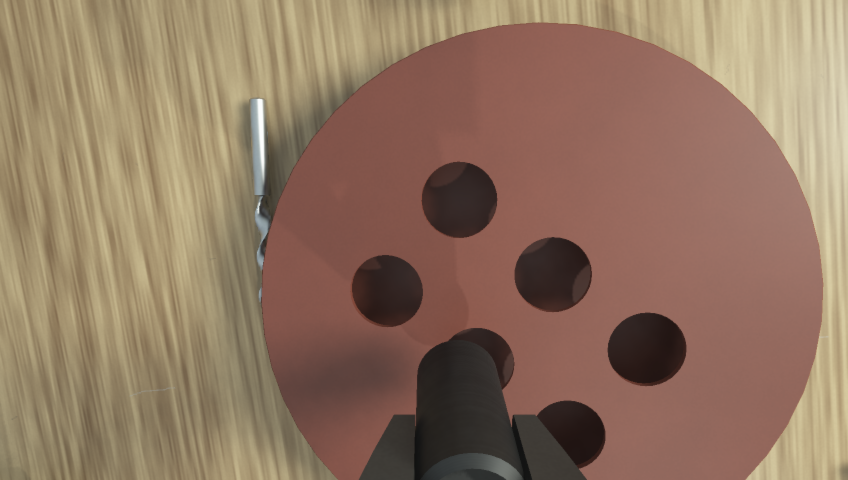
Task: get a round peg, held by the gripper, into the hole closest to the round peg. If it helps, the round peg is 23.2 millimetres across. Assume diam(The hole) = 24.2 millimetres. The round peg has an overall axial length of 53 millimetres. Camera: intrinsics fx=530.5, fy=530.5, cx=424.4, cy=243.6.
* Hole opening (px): (477, 363)
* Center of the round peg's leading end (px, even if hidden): (456, 372)
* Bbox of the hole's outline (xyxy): [440, 327, 514, 398]
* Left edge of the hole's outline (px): (440, 361)
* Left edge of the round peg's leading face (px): (424, 372)
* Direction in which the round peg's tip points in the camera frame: [0.00, -0.27, 0.96]
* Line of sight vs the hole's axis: 19.9°
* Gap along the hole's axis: 19 mm
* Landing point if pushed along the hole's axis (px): (458, 351)
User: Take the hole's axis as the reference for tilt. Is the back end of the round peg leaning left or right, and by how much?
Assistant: Right, 5.8°
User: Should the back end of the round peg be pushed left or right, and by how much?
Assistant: Left, 5.8°
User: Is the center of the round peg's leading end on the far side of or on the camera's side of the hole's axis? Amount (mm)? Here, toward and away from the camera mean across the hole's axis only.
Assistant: Camera's side, 4 mm
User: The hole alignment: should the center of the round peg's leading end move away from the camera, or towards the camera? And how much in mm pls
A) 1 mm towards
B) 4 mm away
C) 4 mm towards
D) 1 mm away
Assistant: B
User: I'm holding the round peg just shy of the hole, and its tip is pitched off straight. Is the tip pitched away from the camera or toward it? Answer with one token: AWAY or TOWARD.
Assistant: TOWARD
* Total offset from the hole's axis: 7 mm
